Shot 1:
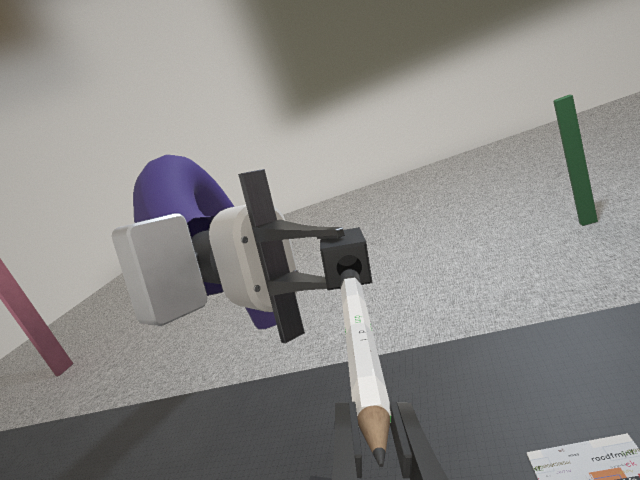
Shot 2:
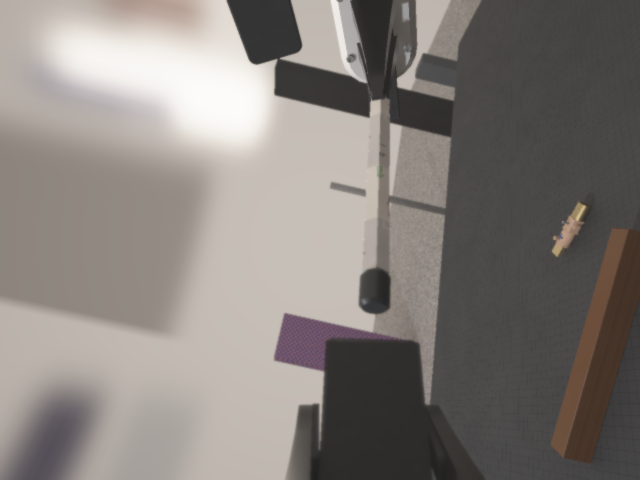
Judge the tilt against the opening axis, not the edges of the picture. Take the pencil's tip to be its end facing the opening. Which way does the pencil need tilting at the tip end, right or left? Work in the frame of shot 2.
Right
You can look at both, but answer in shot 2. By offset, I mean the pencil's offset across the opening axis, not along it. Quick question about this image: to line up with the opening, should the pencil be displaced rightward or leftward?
It should be displaced leftward.
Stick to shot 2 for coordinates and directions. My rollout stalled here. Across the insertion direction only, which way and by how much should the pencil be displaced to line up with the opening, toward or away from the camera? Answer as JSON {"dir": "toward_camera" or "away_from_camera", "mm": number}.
{"dir": "away_from_camera", "mm": 0.8}
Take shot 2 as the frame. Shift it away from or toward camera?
Away
